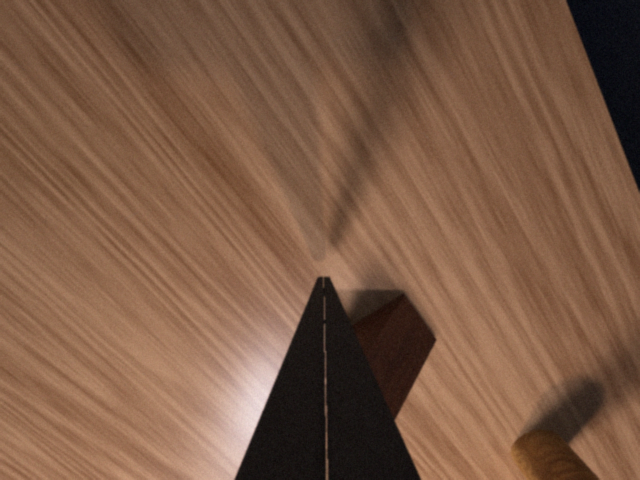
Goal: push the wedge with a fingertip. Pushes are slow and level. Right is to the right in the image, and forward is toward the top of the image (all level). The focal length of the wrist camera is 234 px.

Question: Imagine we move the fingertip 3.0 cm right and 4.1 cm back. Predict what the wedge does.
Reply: It slides along with almost no turn.
